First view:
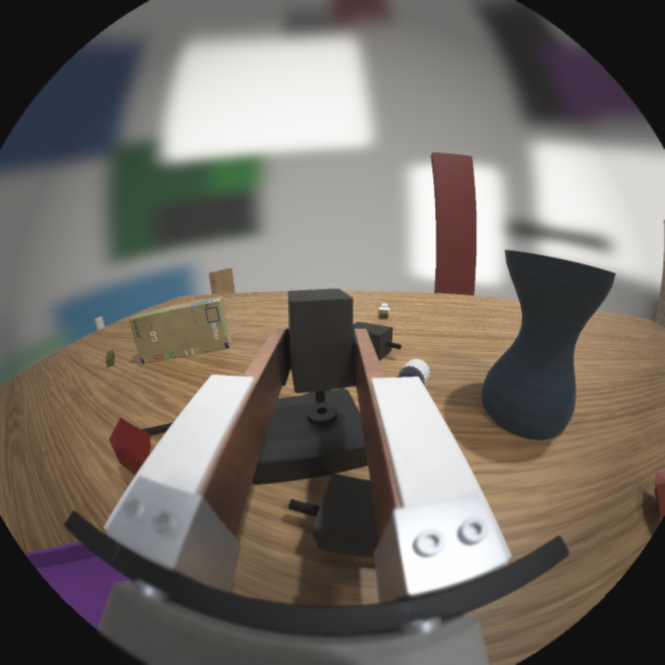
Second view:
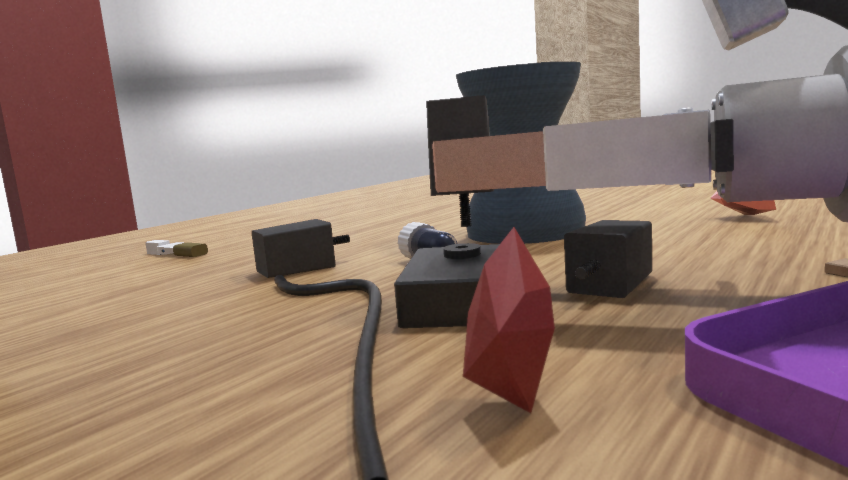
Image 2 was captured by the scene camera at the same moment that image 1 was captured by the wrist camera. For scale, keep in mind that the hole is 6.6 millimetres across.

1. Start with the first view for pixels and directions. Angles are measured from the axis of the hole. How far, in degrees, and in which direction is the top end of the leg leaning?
3° to the right

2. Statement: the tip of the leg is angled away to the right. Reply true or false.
false

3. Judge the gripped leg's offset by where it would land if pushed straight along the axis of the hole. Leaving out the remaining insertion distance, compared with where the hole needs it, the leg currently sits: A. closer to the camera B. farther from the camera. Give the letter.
A

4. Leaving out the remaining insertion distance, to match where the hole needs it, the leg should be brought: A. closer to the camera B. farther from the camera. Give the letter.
B
